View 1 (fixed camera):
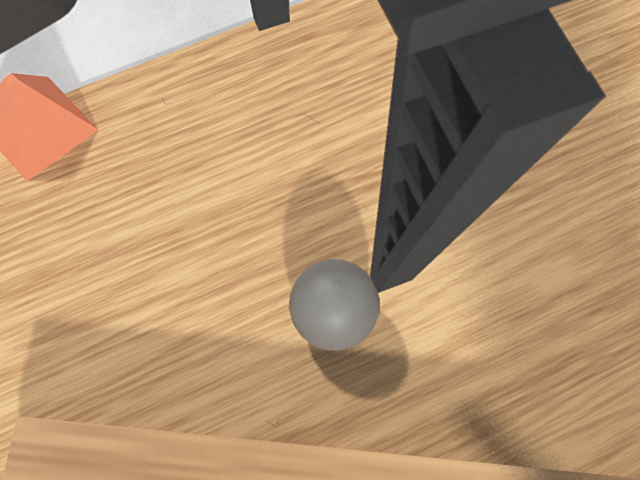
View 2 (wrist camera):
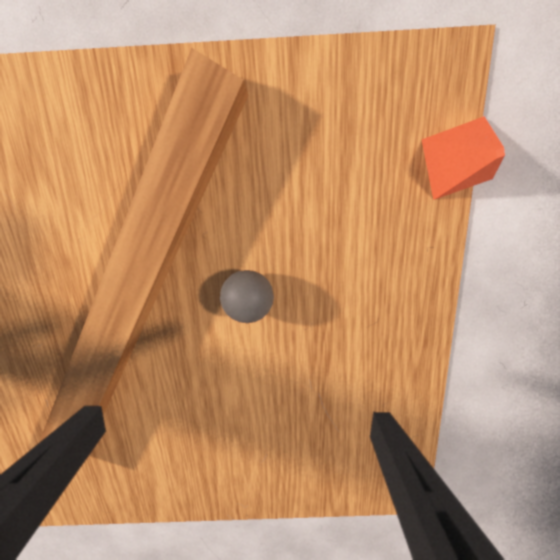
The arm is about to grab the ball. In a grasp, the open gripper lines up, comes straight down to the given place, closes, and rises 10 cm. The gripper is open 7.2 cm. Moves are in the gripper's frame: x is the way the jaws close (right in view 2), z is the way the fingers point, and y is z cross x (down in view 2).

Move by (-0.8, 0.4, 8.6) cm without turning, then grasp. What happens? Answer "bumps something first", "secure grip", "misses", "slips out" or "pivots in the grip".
slips out

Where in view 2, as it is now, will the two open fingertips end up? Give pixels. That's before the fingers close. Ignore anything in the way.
(179, 307) and (310, 310)
